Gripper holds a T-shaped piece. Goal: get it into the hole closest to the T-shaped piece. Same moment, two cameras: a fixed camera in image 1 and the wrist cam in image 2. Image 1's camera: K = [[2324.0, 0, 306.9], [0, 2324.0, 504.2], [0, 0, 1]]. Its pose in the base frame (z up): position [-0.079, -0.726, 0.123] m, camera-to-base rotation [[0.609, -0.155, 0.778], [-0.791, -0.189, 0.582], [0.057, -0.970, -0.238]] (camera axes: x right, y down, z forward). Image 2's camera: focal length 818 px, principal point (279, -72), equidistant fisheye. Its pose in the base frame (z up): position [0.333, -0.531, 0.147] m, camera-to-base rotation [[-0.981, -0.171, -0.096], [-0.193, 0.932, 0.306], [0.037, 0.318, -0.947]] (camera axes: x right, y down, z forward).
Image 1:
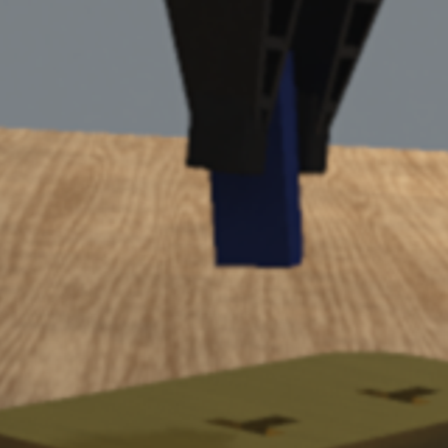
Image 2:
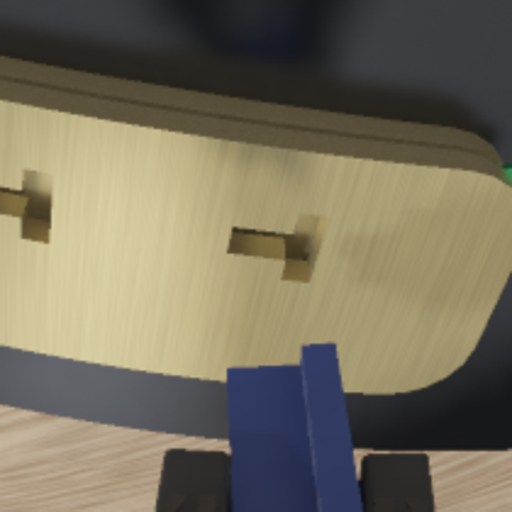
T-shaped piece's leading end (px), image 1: (271, 262)
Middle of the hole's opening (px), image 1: (262, 423)
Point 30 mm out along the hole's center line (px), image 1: (269, 285)
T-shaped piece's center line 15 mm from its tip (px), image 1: (267, 191)
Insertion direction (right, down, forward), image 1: [-0.06, 0.97, 0.24]
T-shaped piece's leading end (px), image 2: (280, 375)
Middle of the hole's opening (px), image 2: (274, 245)
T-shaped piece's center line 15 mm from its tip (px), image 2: (287, 450)
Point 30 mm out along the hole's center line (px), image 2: (280, 354)
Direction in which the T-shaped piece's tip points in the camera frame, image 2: [-0.08, -0.42, 0.91]
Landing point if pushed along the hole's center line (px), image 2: (273, 245)
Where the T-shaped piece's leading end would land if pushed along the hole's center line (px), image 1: (263, 423)
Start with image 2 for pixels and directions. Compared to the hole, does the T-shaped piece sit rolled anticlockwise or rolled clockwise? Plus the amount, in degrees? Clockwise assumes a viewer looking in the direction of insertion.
Anticlockwise, 11.3°
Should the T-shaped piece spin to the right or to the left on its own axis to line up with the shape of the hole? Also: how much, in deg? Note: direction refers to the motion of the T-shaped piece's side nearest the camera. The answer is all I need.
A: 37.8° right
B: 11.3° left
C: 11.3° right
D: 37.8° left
C
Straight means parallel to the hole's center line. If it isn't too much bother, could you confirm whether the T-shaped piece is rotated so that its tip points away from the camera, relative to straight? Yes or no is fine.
No
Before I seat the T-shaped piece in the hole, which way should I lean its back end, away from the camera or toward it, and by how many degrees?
Toward the camera, by 6.3 degrees.
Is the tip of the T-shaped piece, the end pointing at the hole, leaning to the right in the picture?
No
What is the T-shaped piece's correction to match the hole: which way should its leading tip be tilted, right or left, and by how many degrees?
Right, 2.0 degrees
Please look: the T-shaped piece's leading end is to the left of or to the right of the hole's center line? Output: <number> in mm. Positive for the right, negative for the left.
-0.2
